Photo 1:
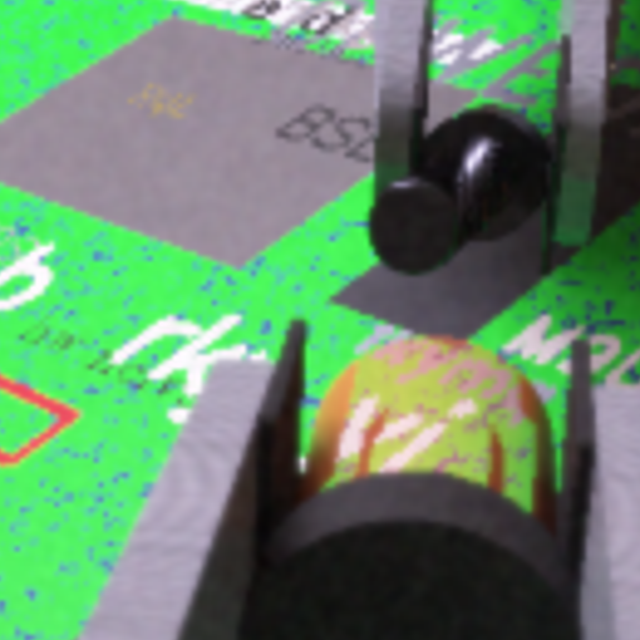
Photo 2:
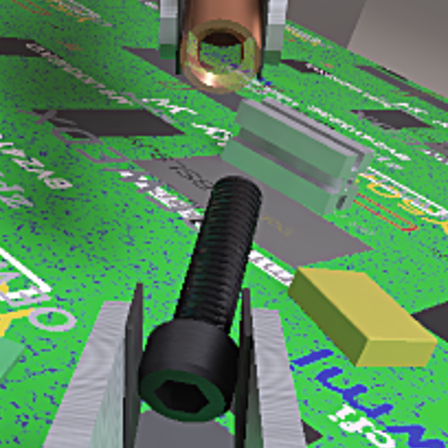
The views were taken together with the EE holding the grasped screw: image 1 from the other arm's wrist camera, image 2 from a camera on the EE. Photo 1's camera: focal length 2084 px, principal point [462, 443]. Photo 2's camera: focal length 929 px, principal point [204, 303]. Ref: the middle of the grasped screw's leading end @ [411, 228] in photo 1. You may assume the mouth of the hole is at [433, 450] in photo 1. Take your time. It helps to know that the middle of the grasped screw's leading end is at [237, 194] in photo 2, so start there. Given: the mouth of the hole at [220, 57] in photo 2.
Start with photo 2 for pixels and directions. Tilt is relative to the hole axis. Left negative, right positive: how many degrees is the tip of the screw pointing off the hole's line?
10°
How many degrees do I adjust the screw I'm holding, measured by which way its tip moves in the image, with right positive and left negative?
-10°
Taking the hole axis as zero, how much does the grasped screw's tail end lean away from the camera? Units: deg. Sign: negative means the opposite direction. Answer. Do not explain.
7
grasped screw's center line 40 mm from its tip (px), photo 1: [481, 174]
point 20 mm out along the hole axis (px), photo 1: [443, 357]
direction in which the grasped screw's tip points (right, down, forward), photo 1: [-0.18, 0.26, -0.95]
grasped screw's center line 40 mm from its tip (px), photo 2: [192, 359]
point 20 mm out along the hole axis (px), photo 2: [217, 100]
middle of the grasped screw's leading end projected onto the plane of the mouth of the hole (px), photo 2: [240, 58]
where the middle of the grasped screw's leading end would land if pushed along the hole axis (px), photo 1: [373, 444]
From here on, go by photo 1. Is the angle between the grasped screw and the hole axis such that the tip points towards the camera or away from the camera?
towards
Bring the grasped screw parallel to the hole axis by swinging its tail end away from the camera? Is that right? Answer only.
no
